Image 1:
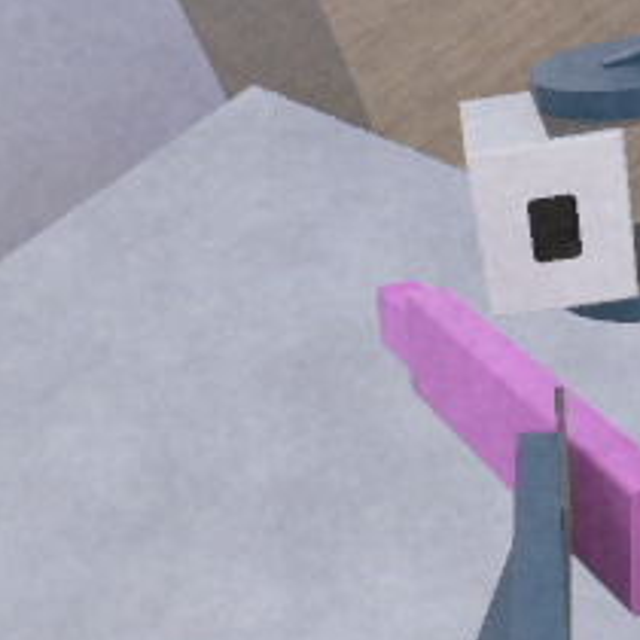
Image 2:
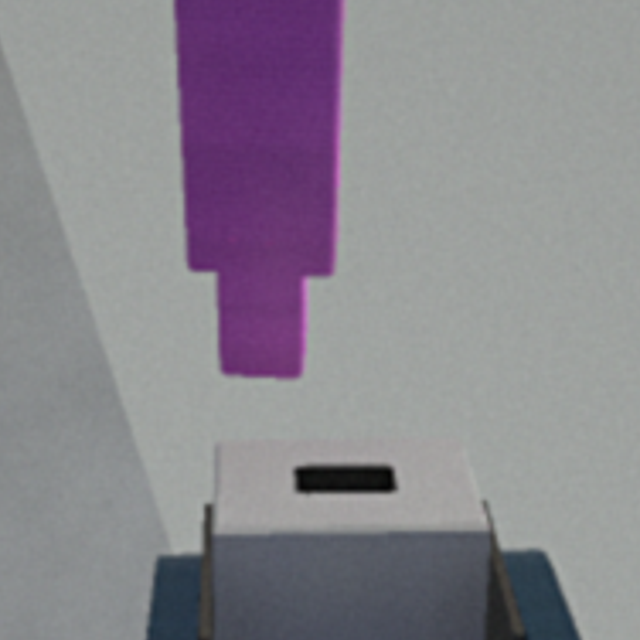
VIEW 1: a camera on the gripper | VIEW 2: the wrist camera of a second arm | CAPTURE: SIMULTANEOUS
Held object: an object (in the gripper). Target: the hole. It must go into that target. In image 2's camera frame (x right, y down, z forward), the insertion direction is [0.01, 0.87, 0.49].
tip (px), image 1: [398, 311]
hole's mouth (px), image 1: [554, 228]
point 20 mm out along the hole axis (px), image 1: [571, 295]
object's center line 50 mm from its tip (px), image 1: [592, 490]
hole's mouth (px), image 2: [344, 479]
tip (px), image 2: [263, 359]
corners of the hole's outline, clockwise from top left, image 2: [292, 465], [392, 464], [398, 493], [294, 494]
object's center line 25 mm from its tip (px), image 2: [260, 78]
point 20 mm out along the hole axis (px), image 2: [348, 203]
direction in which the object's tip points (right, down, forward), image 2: [0.01, 0.65, 0.76]
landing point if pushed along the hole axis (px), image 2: [263, 394]
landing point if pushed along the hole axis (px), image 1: [398, 301]
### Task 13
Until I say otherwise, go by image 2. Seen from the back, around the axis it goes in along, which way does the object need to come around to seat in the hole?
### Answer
Counterclockwise
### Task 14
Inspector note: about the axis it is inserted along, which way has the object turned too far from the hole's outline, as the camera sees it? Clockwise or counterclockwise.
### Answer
clockwise
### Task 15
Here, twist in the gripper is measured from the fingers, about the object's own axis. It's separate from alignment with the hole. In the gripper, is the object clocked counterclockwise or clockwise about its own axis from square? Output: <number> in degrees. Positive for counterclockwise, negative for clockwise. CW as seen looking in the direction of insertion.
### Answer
0
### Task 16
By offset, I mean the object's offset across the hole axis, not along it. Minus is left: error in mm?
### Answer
-6 mm
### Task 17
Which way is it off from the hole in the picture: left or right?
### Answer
Left
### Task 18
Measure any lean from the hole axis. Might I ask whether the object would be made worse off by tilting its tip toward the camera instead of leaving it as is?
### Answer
No
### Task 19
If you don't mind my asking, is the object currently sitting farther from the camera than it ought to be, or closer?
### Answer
farther
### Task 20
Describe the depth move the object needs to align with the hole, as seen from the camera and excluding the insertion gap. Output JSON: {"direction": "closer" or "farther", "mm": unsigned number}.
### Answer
{"direction": "closer", "mm": 19}
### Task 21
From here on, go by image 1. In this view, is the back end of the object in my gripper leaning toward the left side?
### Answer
No
